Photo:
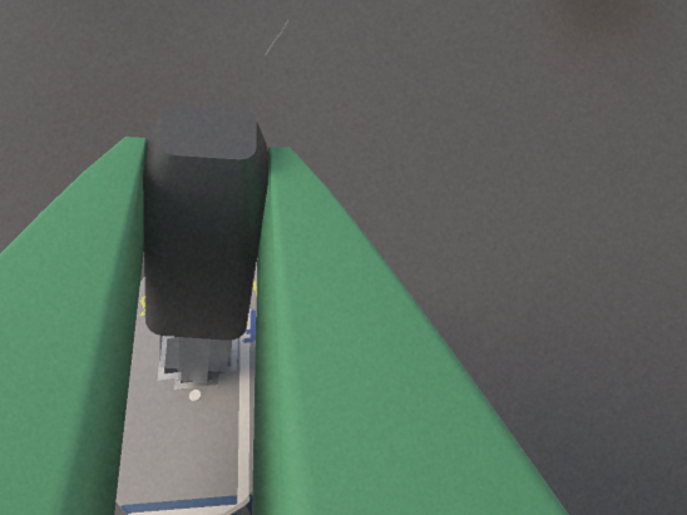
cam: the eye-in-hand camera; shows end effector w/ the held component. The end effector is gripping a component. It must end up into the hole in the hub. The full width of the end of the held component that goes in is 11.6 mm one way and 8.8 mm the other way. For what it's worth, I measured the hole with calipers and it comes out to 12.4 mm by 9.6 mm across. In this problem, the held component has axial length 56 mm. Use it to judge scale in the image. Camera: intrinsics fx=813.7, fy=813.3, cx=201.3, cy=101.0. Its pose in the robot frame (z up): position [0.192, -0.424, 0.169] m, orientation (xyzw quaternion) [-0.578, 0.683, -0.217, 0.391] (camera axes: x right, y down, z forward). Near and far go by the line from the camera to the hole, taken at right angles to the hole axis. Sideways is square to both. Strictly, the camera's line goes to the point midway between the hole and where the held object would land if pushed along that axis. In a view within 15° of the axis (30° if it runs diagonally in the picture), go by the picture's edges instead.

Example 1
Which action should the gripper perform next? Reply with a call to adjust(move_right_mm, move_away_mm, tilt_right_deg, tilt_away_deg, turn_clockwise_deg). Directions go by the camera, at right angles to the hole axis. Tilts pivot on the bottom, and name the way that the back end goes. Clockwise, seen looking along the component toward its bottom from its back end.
adjust(0.8, 1.4, -15, 12, -1)
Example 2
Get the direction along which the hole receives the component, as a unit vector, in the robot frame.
[0.00, 0.00, -1.00]
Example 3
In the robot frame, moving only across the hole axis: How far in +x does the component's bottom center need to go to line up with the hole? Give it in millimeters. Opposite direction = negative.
1.6
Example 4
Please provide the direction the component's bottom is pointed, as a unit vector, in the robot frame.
[0.09, 0.32, -0.94]
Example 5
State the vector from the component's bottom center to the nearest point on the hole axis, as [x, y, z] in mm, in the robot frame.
[1.6, -0.2, 0.0]
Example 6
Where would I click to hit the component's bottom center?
(194, 353)
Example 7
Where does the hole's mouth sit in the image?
(198, 352)
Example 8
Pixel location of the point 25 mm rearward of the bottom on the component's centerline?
(199, 270)
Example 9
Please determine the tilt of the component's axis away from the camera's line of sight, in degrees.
29
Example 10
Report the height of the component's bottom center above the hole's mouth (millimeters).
2.1
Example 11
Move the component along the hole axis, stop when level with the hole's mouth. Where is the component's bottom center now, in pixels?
(197, 360)
